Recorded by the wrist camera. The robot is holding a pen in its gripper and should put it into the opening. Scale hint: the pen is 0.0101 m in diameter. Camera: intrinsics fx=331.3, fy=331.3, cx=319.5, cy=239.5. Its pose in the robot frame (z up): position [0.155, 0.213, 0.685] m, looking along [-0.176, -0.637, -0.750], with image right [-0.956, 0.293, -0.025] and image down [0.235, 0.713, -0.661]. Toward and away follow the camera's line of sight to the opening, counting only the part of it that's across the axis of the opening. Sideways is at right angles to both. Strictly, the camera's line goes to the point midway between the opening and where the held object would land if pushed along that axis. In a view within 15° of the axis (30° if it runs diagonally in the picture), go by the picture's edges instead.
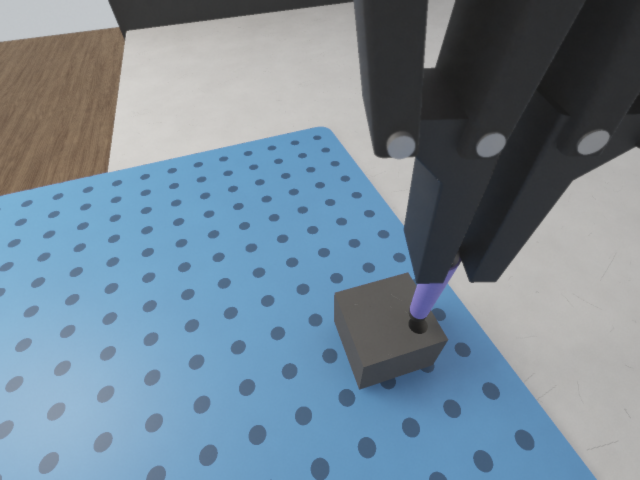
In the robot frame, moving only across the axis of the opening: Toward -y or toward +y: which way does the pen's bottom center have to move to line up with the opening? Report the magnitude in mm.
+y, 2.9 mm
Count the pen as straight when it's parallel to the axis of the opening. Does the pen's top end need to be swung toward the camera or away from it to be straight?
The top end needs to be swung away from the camera.
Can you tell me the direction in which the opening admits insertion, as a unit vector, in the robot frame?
[0.00, 0.00, -1.00]
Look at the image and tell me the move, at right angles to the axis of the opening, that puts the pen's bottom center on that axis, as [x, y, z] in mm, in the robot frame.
[-0.9, 2.9, 0.0]
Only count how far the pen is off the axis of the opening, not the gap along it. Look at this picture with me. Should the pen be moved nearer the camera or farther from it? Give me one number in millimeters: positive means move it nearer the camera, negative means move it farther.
+1.3 mm
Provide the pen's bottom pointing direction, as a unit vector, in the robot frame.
[-0.24, -0.25, -0.94]
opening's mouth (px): [418, 325]
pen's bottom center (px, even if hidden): [417, 313]
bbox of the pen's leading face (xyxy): [410, 306, 424, 320]
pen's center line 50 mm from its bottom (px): [427, 292]
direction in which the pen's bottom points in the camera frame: [0.18, 0.39, 0.90]
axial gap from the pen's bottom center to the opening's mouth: 9.4 mm
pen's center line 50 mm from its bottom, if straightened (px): [438, 260]
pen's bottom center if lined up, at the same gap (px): [421, 317]
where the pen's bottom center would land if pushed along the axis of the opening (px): [414, 321]
